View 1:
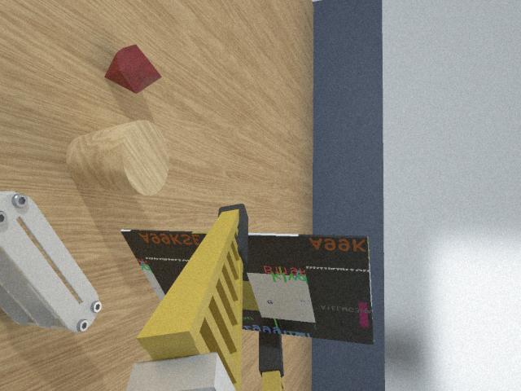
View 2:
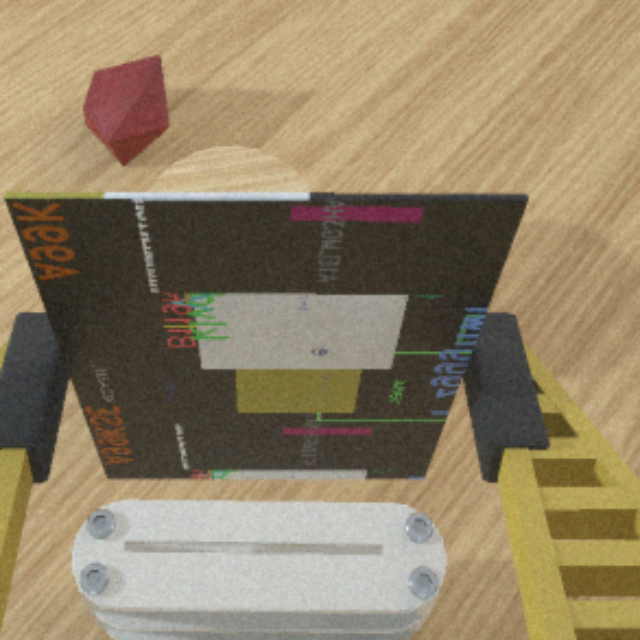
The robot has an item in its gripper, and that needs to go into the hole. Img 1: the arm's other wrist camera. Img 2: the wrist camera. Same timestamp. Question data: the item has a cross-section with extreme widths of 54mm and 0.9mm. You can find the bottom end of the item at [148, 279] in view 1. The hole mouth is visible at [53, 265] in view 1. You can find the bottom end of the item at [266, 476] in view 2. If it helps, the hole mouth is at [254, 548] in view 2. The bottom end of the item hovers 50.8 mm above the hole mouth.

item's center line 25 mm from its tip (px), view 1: [204, 284]
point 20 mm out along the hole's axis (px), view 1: [88, 267]
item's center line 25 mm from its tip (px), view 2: [266, 421]
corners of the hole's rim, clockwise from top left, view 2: [126, 541], [382, 544], [382, 554], [125, 551]
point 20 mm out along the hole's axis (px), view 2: [253, 519]
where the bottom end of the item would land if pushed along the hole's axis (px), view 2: [265, 558]
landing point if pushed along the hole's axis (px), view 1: [53, 272]

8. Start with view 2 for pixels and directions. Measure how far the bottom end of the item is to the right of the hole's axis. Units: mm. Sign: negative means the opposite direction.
2

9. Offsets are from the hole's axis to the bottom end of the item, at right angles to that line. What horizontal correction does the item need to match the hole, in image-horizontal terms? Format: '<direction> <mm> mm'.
left 2 mm

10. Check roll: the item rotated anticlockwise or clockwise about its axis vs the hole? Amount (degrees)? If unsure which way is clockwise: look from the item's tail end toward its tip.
anticlockwise, 1 degree

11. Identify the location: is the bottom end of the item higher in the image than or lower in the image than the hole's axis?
lower

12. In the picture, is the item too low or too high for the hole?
It's too low in the picture.

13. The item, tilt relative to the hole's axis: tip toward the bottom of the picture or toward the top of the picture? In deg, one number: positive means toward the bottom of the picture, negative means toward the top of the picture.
0

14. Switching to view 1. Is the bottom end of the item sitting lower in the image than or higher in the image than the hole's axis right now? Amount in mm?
lower, 3 mm

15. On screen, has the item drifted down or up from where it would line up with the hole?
Down
